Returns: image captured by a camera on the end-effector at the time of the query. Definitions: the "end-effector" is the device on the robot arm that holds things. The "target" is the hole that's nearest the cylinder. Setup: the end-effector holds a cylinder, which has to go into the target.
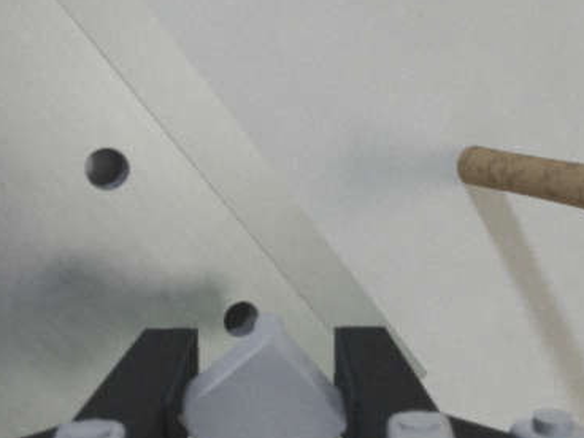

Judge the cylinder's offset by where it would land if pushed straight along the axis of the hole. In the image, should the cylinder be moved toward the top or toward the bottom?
Bottom
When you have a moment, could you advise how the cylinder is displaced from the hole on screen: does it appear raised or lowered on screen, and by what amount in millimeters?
Raised, 3.5 mm
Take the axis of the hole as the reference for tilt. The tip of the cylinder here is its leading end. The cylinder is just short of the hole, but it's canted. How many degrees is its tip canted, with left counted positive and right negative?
-22°
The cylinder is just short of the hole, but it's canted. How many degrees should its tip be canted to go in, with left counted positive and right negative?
+22°
